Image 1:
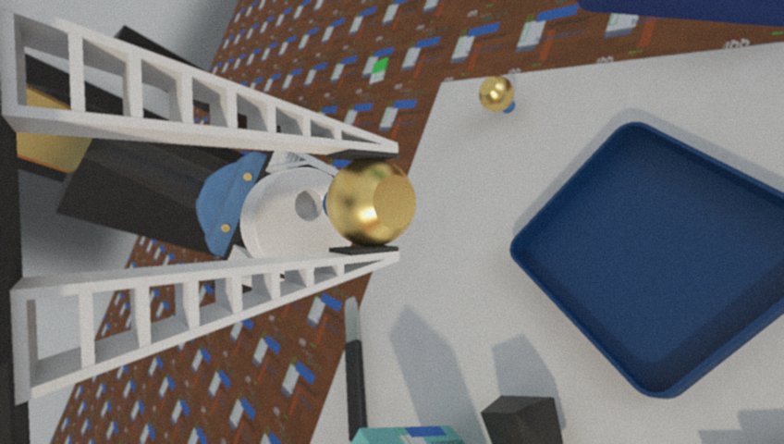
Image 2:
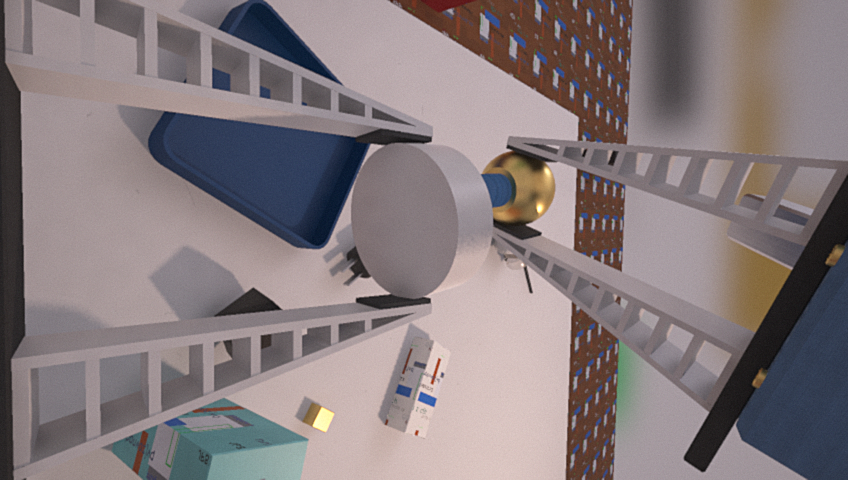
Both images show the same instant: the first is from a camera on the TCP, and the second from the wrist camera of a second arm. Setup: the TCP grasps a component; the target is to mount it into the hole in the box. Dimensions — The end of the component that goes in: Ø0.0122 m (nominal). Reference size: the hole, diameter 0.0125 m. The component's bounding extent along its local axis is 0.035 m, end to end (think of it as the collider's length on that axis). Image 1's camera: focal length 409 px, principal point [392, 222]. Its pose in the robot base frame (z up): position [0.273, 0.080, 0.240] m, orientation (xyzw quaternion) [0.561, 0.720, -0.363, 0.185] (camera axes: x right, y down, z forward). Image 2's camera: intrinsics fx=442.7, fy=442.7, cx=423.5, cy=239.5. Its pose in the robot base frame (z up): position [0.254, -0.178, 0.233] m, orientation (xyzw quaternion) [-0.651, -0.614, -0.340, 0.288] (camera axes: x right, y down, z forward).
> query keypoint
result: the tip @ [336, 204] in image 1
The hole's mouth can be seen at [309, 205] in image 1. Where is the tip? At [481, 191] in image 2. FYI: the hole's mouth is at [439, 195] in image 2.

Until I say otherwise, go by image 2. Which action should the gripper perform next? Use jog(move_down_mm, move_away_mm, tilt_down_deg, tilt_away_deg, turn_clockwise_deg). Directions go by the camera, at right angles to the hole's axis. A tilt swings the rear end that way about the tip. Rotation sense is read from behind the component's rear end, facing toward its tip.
jog(0.0, 0.0, 0, 0, 0)

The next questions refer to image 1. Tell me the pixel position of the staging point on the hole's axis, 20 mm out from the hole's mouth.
[334, 204]

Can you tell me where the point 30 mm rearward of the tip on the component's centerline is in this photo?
[385, 202]

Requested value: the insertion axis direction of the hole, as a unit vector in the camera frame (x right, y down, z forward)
[-0.61, -0.01, 0.80]

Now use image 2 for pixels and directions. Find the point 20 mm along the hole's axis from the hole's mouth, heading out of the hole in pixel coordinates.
[477, 191]

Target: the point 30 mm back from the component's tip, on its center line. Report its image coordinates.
[526, 187]

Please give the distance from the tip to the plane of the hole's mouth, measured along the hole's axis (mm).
21.9 mm

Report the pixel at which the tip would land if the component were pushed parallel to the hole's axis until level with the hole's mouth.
[438, 195]

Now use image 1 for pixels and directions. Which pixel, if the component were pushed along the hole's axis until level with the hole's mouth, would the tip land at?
[310, 205]

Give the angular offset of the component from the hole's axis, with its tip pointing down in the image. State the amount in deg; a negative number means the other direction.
0
